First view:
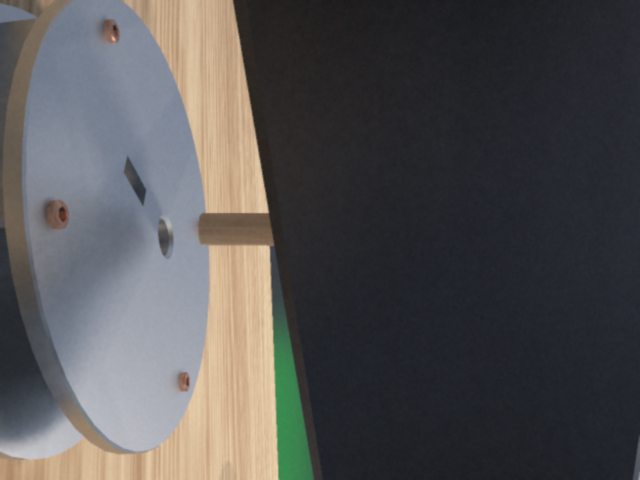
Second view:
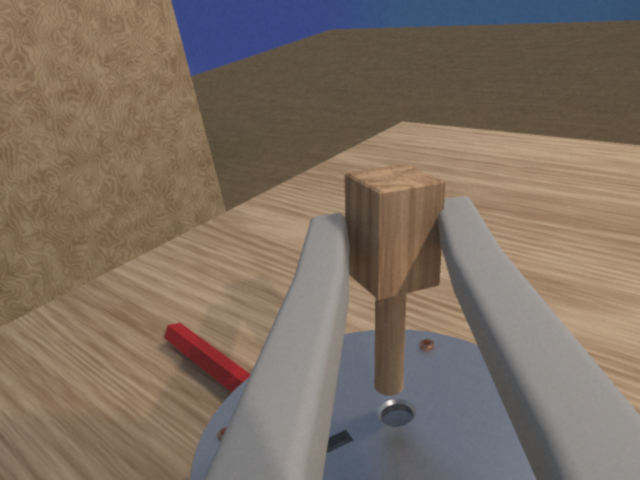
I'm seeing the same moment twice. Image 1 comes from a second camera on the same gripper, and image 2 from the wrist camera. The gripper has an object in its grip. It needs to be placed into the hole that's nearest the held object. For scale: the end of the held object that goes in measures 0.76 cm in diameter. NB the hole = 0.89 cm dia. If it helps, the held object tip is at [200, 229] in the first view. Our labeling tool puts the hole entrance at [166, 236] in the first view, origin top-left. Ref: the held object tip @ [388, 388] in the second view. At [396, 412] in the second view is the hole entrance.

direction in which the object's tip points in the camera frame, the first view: [-1.00, 0.00, -0.05]
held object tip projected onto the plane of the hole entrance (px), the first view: [165, 232]
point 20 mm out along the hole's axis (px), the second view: [387, 353]

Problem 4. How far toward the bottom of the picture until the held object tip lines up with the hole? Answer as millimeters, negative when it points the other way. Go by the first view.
1.0

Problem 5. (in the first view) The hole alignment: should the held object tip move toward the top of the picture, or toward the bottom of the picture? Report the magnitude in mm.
down, 1.0 mm
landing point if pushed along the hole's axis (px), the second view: [392, 412]
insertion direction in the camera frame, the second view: [0.17, 0.88, 0.44]
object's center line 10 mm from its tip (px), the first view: [243, 229]

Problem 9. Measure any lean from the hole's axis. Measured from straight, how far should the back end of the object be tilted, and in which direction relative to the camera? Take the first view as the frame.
8°, toward the camera

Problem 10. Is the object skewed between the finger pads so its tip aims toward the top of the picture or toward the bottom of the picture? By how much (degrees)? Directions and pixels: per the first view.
up, 8°

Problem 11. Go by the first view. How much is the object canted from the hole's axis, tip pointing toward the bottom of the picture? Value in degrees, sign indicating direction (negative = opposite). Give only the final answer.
-5

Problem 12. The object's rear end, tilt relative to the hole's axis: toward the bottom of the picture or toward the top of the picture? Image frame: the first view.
down
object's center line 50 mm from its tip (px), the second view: [392, 209]
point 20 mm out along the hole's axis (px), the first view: [249, 229]

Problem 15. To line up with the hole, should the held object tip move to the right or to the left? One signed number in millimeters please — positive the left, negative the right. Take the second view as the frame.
-1.0

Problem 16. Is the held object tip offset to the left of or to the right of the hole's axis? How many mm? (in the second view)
left, 1.0 mm

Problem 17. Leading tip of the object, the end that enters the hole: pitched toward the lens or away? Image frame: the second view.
Toward the lens

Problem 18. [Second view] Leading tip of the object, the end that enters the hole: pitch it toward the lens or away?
Away
